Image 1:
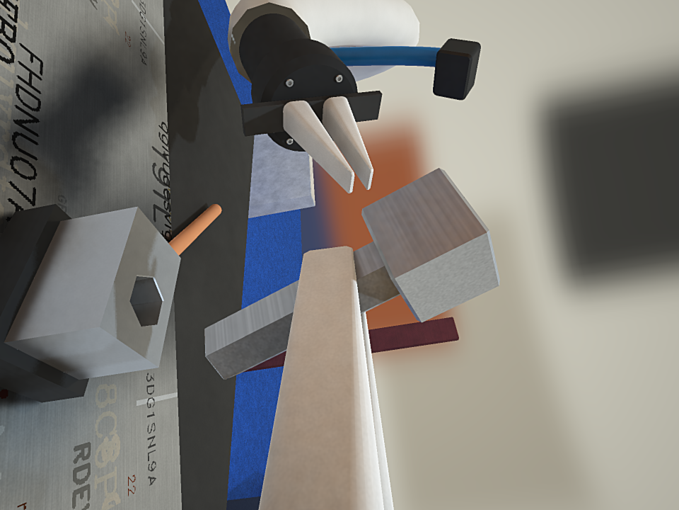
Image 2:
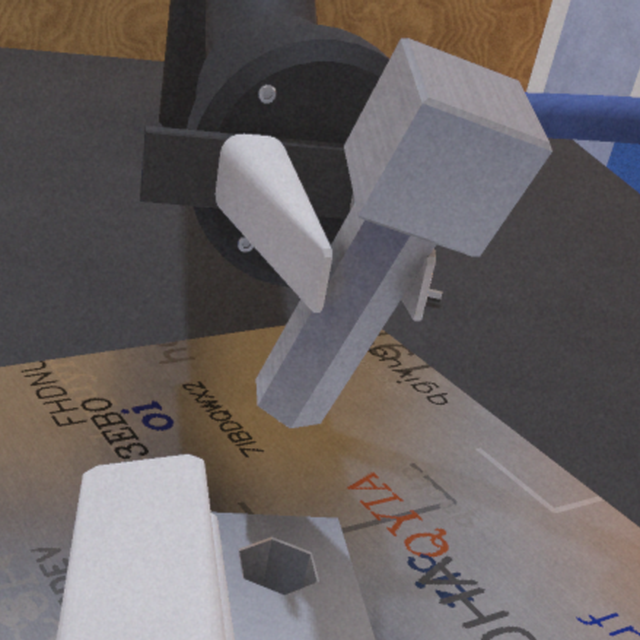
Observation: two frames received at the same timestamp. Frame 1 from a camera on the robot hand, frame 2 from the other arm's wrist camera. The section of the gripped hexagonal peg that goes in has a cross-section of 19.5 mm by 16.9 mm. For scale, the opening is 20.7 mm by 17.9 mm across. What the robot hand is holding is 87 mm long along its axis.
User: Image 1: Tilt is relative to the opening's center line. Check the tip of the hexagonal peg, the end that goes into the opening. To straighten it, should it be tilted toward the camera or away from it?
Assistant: Toward the camera

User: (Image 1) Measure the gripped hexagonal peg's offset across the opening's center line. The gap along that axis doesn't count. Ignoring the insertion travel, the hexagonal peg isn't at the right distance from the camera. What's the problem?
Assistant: It's too close to the camera.

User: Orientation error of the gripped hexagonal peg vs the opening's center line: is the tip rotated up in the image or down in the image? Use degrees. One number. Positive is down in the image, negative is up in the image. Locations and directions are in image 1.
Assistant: 17

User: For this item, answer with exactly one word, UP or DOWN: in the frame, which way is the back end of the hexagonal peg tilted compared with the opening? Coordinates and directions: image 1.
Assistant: UP
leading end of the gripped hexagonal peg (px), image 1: (220, 352)
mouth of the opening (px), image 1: (148, 300)
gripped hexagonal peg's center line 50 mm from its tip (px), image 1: (359, 282)
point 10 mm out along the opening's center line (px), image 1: (173, 296)
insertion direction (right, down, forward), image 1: [-0.98, 0.17, 0.08]
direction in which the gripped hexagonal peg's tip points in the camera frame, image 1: [-0.88, 0.46, 0.15]
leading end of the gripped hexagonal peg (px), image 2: (287, 402)
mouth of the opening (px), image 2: (278, 565)
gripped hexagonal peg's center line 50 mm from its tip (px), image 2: (383, 242)
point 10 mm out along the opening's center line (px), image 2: (284, 533)
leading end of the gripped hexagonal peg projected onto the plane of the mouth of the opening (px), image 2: (268, 502)
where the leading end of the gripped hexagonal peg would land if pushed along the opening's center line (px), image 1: (130, 366)

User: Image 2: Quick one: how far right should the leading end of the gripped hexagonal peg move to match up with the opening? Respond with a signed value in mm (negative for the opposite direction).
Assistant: 5.6

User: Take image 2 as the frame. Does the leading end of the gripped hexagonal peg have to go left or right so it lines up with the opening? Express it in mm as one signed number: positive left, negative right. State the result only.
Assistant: -5.6
